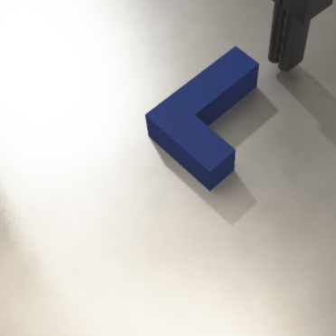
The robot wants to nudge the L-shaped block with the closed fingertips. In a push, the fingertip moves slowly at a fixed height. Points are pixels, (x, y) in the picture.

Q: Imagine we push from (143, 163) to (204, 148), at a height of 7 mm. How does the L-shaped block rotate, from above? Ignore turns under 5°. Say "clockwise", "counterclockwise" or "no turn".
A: counterclockwise
